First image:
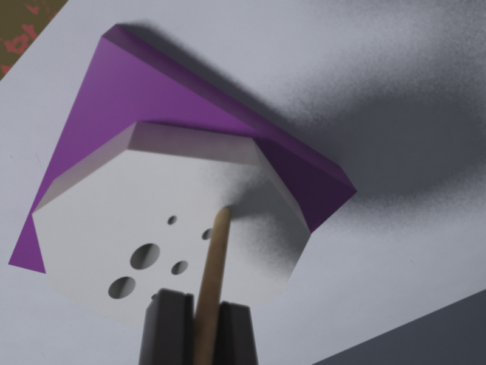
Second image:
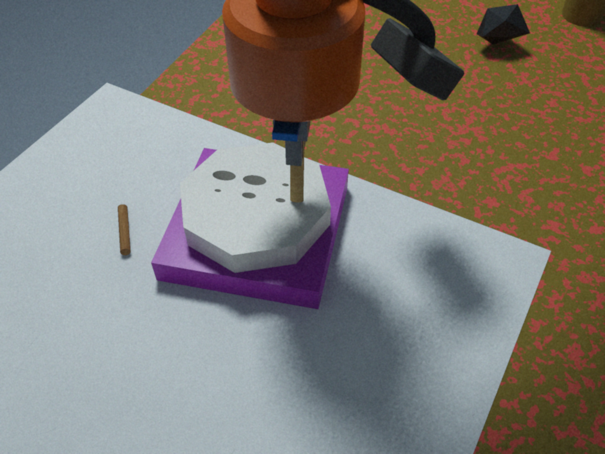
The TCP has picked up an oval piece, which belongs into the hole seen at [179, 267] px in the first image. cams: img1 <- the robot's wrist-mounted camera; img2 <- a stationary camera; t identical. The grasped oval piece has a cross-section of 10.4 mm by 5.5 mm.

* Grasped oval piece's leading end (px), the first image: (223, 217)
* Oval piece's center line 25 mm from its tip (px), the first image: (214, 265)
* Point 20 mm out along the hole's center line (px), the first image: (177, 308)
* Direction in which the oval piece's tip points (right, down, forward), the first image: [0.05, -0.52, 0.85]
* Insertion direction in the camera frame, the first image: [-0.12, -0.60, 0.79]
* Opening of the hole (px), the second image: (248, 195)
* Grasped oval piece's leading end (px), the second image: (296, 200)
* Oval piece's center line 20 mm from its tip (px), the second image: (296, 178)
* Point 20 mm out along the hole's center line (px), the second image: (247, 177)
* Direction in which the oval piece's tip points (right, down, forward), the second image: [-0.01, 0.78, 0.63]
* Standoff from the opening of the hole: 1.9 mm
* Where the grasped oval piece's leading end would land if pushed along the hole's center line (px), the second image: (296, 201)
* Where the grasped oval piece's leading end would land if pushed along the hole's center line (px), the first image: (222, 214)
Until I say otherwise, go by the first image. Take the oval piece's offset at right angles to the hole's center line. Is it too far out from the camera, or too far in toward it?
Too far in toward the camera, 32.7 mm.
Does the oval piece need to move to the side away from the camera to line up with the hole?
Yes
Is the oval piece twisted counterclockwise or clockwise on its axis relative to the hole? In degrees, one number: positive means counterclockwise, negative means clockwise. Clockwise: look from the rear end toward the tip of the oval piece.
5
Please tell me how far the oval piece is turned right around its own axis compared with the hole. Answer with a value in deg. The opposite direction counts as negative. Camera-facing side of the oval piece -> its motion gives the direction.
-5
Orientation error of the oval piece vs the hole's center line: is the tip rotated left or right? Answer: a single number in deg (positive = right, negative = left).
10
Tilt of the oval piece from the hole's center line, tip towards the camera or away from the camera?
Away
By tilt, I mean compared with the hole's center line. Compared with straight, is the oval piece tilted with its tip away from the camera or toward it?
It's tilted with its tip away from the camera.
